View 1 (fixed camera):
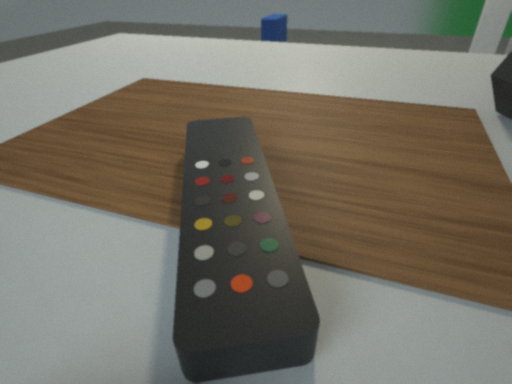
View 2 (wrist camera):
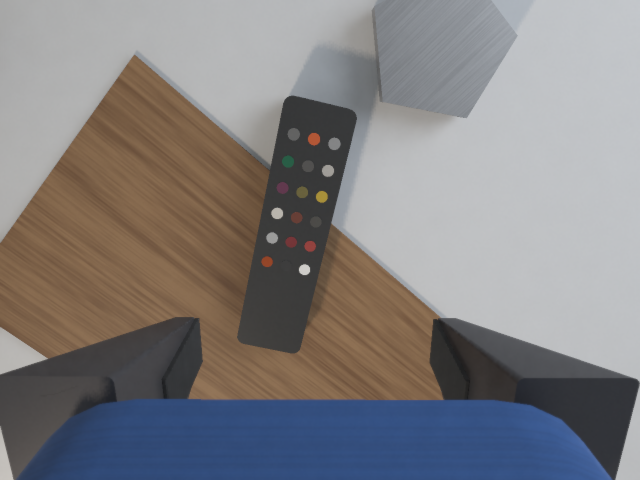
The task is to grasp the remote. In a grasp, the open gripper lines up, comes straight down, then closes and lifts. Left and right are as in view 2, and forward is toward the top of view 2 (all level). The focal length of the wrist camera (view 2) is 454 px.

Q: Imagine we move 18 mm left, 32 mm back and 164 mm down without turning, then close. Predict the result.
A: It's held firmly, and lifts cleanly.

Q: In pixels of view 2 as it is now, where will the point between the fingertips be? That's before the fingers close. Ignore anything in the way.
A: (289, 251)

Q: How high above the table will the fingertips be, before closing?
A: 11 mm

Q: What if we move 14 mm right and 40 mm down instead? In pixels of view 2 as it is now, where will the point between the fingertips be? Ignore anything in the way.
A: (355, 283)

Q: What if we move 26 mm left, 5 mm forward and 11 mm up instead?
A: (210, 344)

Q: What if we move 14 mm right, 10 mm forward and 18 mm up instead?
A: (376, 342)

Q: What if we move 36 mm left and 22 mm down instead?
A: (201, 305)

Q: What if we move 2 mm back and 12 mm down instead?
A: (316, 326)

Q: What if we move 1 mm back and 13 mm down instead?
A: (316, 322)

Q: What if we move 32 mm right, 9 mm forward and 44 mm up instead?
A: (502, 421)
